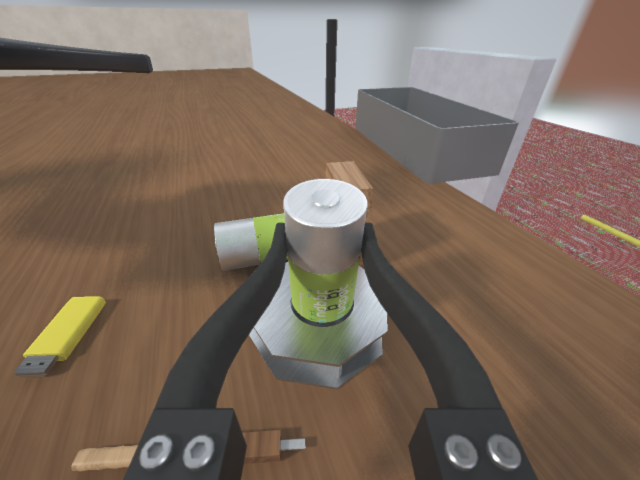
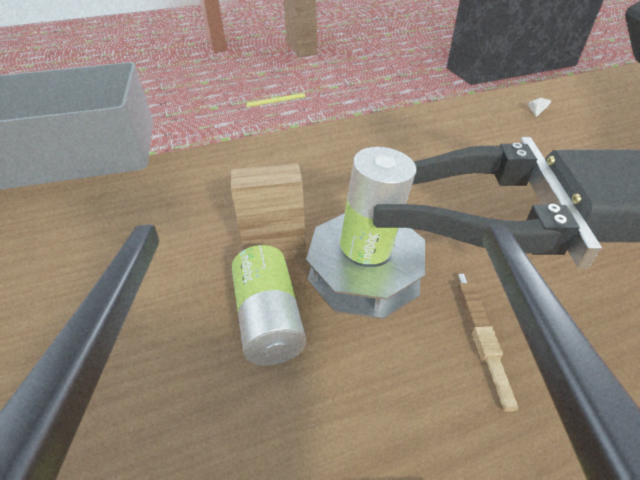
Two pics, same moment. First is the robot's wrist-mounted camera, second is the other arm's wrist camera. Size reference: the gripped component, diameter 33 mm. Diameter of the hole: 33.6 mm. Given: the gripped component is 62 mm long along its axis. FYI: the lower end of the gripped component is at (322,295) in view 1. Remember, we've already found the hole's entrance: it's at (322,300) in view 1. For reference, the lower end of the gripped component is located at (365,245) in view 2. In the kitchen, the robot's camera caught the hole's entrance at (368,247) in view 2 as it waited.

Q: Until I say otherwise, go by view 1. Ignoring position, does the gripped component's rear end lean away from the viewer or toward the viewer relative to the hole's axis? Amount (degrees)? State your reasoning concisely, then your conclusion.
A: If it were straight, the gripped component would be seen about 43° from end-on
It's seen about 37° from end-on
Its rear end leans 43 - 37 = 6° toward the viewer, so its bottom points away from the viewer
Answer: toward, 6 degrees

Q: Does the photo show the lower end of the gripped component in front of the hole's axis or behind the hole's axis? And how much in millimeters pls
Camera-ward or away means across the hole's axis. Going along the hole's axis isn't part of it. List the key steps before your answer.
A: View 1: bottom at (322,295), hole at (322,300)
View 2: bottom at (365,245), hole at (368,247)
Let g be the gap along the axis, d the offset away from view 1's camera, and s the offset to the right in view 1
s ≈ 0.1 mm
In view 1 it looks 2.7 mm out along the axis: 0.67 g + 0.74 d = 2.7
In view 2 it looks -2.1 mm across the axis (right is positive): -0.99 d - 0.11 s = -2.1
Solving: g = 1.7 mm, d = 2.1 mm
Answer: behind, 2.1 mm
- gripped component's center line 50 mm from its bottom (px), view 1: (324,221)
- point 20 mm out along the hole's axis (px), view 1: (322,272)
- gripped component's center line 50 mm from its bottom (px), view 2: (381,180)
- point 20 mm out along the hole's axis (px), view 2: (371,223)
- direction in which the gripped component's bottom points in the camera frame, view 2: [-0.09, 0.72, 0.69]
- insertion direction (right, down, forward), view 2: [0.02, 0.72, 0.69]
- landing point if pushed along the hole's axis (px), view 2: (365,247)
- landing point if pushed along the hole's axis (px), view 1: (322,297)
